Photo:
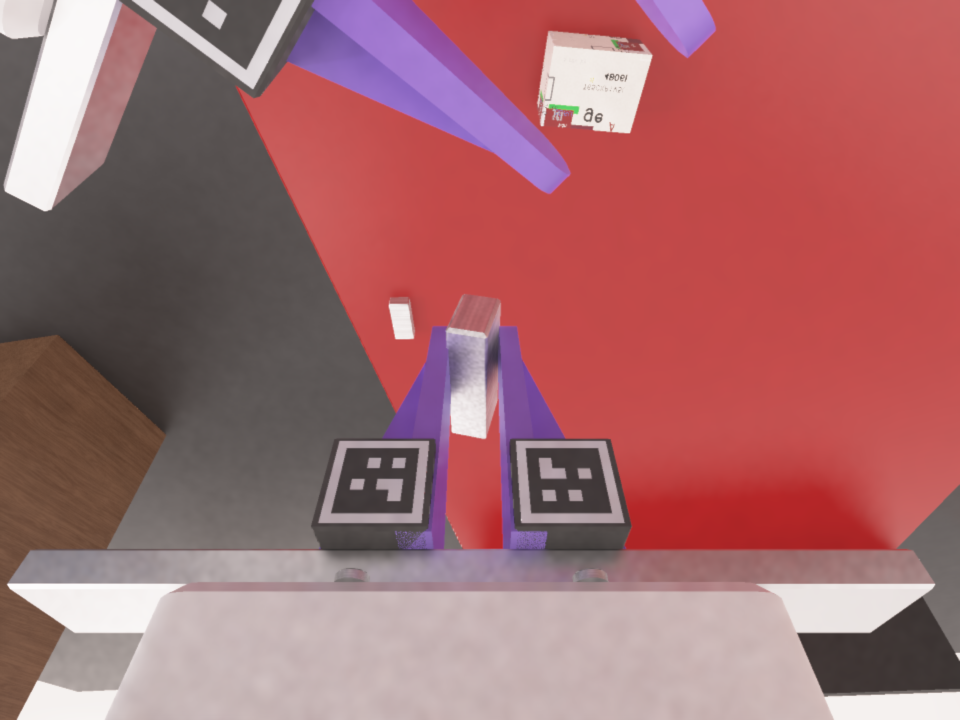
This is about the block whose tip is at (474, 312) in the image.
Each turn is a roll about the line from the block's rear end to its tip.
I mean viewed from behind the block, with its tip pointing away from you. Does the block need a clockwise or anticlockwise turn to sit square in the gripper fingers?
clockwise
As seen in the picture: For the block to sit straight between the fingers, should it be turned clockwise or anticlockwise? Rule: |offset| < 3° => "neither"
anticlockwise
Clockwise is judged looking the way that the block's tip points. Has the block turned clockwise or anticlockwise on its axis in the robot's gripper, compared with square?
anticlockwise
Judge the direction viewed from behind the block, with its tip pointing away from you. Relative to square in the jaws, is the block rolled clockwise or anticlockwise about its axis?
anticlockwise
